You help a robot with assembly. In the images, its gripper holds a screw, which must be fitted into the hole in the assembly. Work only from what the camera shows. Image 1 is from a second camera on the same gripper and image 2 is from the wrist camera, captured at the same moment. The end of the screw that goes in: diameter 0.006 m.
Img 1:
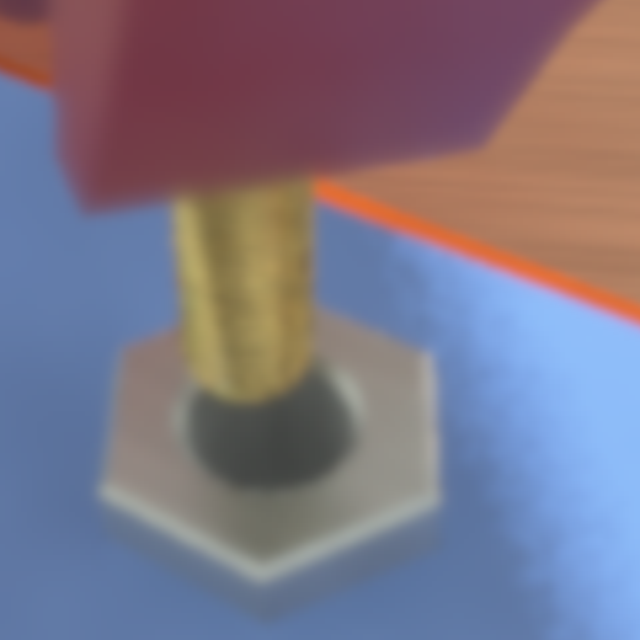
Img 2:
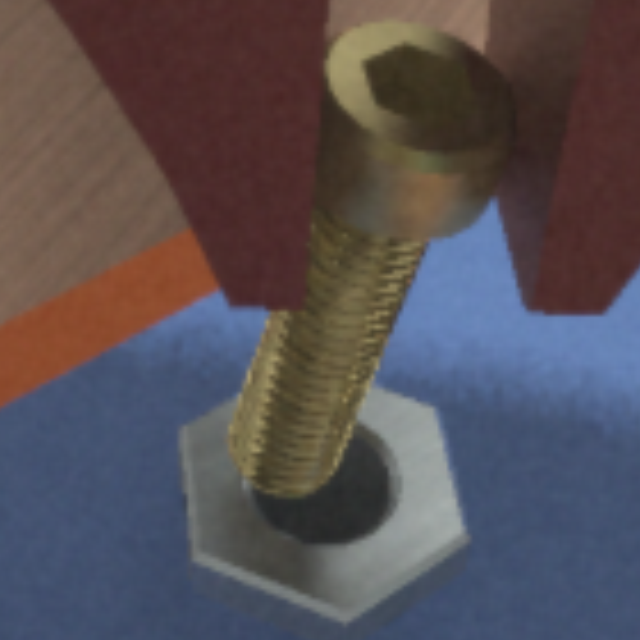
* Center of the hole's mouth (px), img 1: [268, 416]
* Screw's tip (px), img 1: [246, 345]
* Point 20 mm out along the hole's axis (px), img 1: [235, 71]
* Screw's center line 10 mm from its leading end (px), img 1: [243, 212]
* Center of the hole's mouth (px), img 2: [321, 477]
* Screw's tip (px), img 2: [280, 451]
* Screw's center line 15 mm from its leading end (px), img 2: [351, 266]
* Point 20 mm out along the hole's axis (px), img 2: [346, 219]
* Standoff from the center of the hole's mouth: 2.2 mm
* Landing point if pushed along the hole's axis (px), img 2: [279, 476]
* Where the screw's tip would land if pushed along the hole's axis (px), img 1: [250, 380]
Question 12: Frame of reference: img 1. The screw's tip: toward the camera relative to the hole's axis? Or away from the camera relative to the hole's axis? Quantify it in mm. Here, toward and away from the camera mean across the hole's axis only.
2.2 mm away
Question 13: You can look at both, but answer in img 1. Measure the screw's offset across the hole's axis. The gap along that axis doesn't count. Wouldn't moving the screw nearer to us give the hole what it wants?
Yes
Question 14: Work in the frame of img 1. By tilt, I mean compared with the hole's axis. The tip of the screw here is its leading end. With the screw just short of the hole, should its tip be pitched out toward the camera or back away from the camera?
Out toward the camera
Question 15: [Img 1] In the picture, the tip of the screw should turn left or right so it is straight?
right
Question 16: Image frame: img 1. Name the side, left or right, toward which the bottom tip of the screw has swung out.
left
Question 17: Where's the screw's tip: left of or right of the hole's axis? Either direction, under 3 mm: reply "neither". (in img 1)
neither
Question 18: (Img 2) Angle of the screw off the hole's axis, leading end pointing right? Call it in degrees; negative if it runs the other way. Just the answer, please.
-10
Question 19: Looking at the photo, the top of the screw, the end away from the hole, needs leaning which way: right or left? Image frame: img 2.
left
